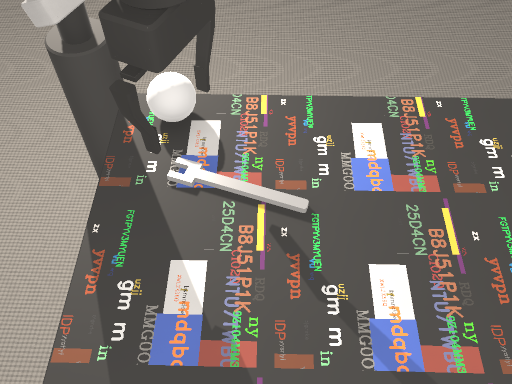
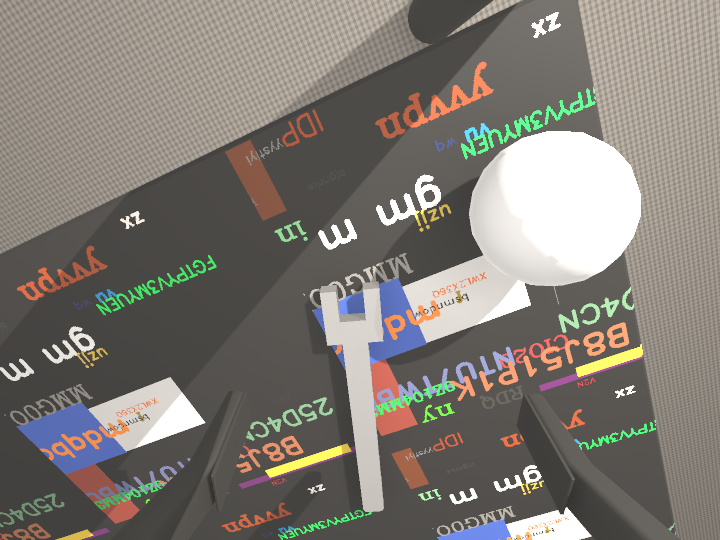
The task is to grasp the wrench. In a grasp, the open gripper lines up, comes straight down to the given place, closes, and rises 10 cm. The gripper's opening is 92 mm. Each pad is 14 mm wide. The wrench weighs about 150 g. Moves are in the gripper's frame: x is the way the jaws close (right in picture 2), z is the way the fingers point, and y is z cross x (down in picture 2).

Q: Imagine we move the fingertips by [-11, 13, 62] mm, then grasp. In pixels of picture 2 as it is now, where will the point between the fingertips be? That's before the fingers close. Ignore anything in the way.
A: [353, 340]

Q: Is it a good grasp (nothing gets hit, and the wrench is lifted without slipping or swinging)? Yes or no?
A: No
